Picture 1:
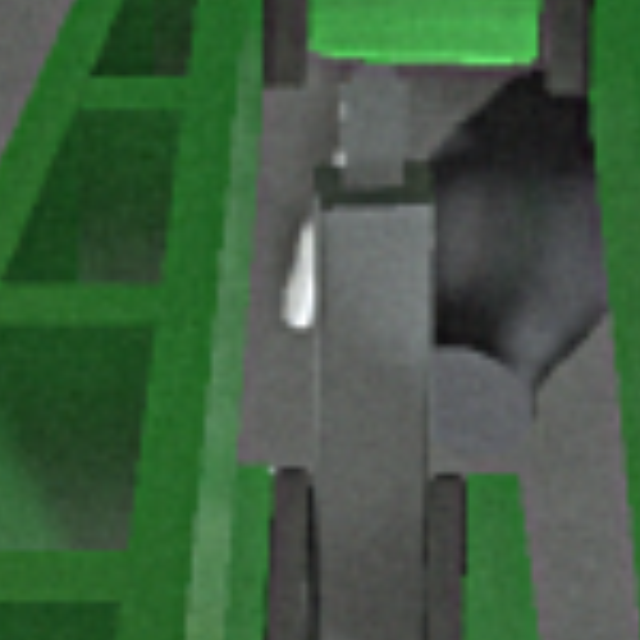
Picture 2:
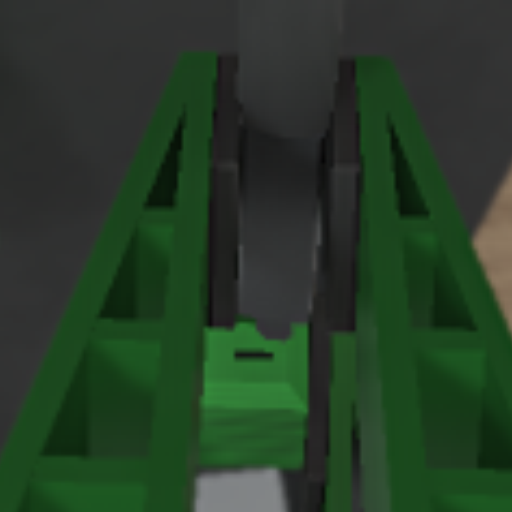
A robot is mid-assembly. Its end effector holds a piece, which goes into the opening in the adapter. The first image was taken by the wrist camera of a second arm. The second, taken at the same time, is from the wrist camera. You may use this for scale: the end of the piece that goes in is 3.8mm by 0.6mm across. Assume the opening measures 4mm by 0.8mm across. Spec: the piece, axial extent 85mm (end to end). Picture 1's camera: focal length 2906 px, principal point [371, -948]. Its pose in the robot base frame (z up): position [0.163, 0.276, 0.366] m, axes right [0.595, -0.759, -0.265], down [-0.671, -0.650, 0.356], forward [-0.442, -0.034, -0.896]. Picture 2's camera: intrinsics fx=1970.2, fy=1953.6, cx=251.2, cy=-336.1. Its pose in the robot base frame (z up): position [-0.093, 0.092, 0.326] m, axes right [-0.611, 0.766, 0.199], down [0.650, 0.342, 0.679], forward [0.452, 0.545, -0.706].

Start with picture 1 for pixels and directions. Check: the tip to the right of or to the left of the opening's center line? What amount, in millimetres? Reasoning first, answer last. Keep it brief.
Tip at [374, 61], opening at [408, 29]
Gap along the axis ≈ 2.9 mm
Pushed straight in, it lands at [374, 21]
Its miss has a component of 34.1 px to the left
Scale that way ≈ 16.64 px/mm
Offset = 34.1 / 16.64 = 2.0 mm
So: 2.0 mm left
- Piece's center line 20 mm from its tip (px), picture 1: [372, 330]
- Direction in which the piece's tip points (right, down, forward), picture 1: [0.01, -0.95, -0.31]
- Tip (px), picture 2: [274, 338]
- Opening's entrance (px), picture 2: [254, 355]
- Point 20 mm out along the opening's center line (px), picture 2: [256, 269]
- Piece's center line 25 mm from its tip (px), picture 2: [280, 227]
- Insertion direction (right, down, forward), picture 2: [-0.01, 0.68, 0.73]
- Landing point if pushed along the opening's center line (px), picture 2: [274, 350]
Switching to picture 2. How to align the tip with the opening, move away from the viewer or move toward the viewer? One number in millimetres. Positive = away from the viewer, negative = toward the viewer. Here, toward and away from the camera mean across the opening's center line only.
-0.7
